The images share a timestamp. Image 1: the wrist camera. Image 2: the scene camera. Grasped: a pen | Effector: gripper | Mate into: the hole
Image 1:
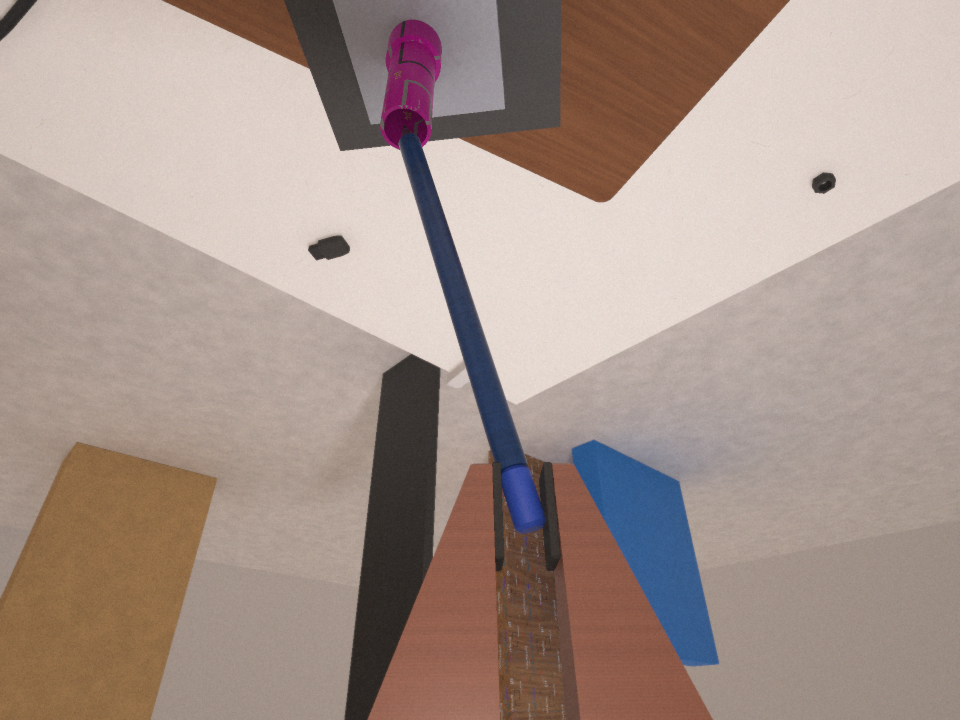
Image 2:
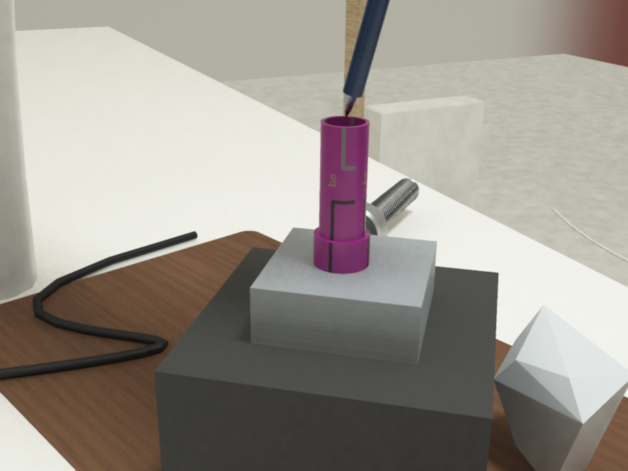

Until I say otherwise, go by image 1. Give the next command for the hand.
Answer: Swing the pen's tail end 16 degrees to the left, pivoting on its leading end. Then slide it straight in.

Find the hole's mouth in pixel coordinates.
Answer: (405, 128)

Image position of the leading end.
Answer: (404, 126)

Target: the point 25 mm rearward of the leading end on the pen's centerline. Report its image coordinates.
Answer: (419, 173)

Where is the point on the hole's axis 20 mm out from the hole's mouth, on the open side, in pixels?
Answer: (401, 164)

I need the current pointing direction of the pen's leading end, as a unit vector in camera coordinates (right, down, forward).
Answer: [-0.26, -0.84, 0.48]

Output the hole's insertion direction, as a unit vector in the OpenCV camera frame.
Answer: [0.00, -0.83, 0.56]

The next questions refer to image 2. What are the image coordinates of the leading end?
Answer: (346, 116)

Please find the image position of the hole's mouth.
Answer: (345, 121)

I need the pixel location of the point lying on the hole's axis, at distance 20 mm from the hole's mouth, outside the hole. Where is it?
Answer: (346, 66)

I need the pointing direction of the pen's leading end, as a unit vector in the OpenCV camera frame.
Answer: [-0.23, 0.84, 0.50]

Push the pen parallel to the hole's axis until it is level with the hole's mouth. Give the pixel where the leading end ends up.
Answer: (346, 120)

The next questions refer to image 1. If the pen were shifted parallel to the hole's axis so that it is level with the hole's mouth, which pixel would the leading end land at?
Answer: (404, 123)
